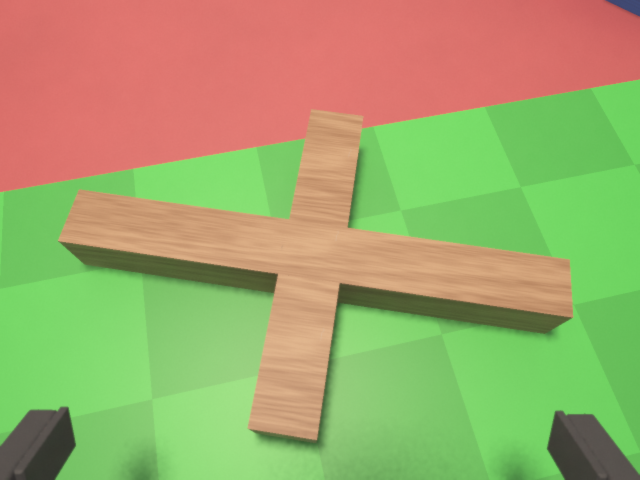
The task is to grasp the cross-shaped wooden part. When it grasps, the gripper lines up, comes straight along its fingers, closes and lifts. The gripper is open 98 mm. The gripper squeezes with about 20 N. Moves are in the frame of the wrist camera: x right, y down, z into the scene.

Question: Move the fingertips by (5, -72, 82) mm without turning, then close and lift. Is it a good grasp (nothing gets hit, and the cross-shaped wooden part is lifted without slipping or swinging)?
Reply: Yes
